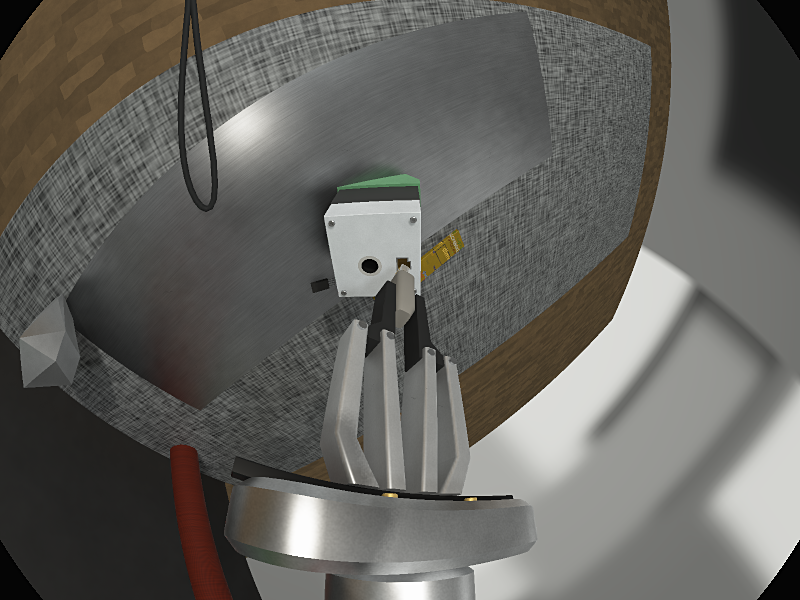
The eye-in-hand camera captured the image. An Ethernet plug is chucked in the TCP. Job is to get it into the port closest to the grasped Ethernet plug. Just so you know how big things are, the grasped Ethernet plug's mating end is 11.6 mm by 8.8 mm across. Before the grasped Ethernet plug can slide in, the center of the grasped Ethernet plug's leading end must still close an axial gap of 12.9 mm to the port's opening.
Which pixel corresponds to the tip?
[401, 271]
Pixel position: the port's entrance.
[402, 265]
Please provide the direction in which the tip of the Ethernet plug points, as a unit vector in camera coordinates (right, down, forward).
[0.03, -0.57, 0.82]
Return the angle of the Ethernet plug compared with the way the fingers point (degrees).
7.4 degrees
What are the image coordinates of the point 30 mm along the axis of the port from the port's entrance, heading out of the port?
[402, 288]
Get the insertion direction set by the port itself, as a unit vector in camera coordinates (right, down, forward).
[0.01, -0.63, 0.77]
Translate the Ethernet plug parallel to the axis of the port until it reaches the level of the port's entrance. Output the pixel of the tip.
[402, 262]
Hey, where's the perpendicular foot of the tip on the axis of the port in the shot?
[402, 274]
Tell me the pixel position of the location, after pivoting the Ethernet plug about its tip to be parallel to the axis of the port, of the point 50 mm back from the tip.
[401, 317]
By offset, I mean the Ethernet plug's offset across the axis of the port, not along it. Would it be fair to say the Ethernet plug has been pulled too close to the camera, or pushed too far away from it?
pulled
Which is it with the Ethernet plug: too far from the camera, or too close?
Too close to the camera, 2.9 mm.
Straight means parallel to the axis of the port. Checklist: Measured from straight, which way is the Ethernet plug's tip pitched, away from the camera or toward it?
The tip is pitched 4.7° away from the camera.
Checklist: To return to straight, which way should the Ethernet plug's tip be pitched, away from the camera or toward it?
The tip should be pitched 4.7° toward the camera.
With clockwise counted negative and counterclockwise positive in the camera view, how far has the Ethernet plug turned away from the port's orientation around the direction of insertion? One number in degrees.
-33.8°
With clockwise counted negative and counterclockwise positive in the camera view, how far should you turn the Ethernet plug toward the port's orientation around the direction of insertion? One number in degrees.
+33.8°
